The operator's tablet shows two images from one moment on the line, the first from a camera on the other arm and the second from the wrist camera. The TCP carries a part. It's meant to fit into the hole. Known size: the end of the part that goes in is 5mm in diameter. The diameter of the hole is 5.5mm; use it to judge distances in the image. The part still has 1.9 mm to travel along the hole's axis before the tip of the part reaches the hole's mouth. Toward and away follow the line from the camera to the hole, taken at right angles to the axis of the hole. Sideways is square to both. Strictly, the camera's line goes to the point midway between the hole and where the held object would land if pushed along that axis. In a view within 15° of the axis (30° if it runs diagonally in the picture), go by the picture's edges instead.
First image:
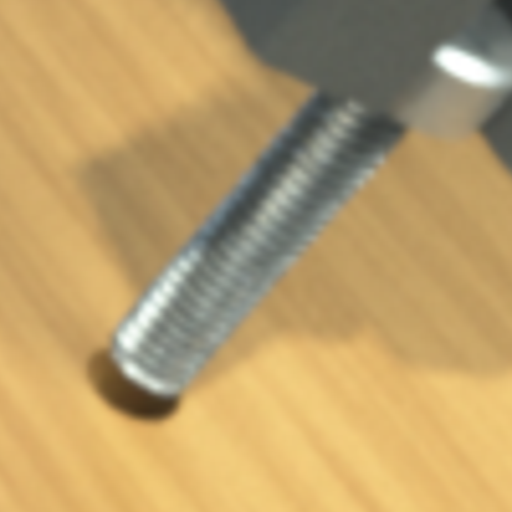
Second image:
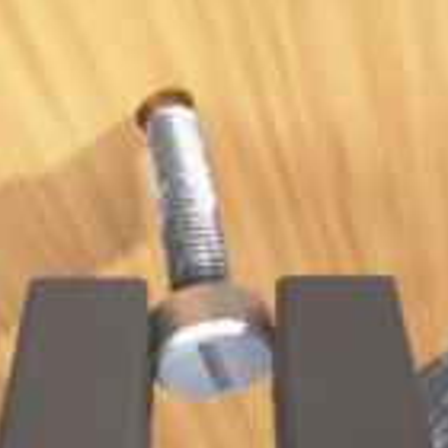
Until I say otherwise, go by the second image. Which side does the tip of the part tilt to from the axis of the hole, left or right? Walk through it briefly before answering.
Tip at (172, 125)
20 mm back along its center line: (205, 307)
If it were straight, that would be at (254, 298)
The difference has a component of 48.5 px left
At about 12.96 px/mm, that's 48.5 / 12.96 = 3.7 mm
Its back end leans asin(3.7 / 20) = 11° that way, so its tip points right
=> Right
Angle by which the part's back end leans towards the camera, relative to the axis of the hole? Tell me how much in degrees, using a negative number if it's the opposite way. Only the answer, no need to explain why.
4
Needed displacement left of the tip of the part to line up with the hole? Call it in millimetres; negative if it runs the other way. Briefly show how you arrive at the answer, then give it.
Tip at (172, 125), hole at (165, 111)
Gap along the axis ≈ 1.9 mm
Pushed straight in, it lands at (165, 111)
Its miss has a component of 0.6 px right
Scale that way ≈ 11.23 px/mm
Offset = 0.6 / 11.23 = 0.1 mm
=> 0.1
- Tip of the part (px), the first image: (147, 360)
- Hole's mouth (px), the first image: (134, 384)
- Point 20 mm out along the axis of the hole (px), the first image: (295, 106)
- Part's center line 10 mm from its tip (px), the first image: (257, 232)
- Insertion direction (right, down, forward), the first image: [-0.25, 0.68, 0.69]
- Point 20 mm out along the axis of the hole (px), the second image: (245, 280)
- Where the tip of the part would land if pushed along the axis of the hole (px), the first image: (133, 384)
